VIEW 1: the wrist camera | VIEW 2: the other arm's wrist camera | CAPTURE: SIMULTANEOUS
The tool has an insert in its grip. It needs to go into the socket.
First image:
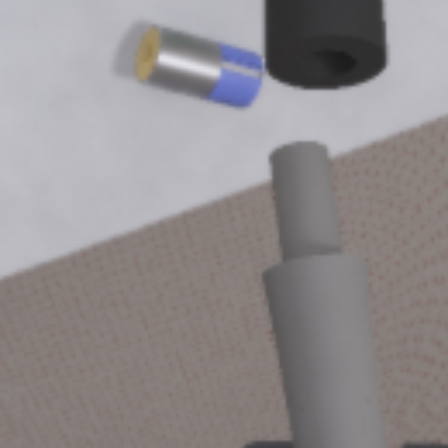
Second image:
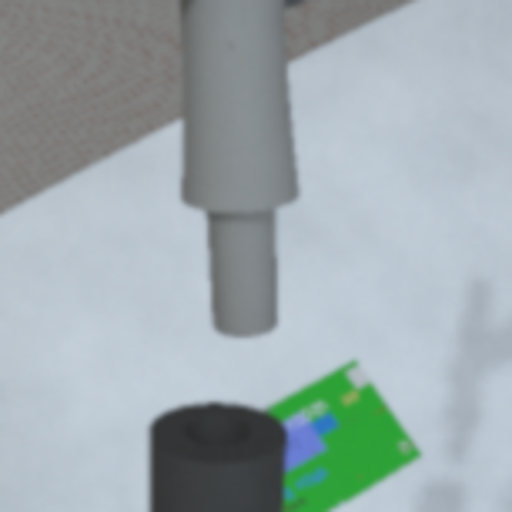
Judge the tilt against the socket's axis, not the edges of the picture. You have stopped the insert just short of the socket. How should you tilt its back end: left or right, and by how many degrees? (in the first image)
Left, 5°
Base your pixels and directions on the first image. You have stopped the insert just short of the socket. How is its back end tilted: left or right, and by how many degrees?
Right, 5°
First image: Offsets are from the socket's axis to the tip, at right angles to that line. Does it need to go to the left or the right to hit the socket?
right
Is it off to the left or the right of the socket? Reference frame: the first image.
left
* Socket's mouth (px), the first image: (326, 64)
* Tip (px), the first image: (298, 152)
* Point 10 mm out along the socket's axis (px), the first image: (329, 134)
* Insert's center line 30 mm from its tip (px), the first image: (331, 389)
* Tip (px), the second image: (245, 324)
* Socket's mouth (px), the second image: (218, 430)
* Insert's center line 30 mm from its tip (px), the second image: (234, 61)
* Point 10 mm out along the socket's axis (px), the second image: (219, 350)
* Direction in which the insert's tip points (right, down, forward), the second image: [0.05, 0.95, 0.32]
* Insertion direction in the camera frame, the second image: [-0.02, 0.97, 0.26]
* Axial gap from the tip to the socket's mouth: 12 mm
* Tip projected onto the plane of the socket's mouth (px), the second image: (242, 420)
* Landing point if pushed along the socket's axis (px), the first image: (295, 65)
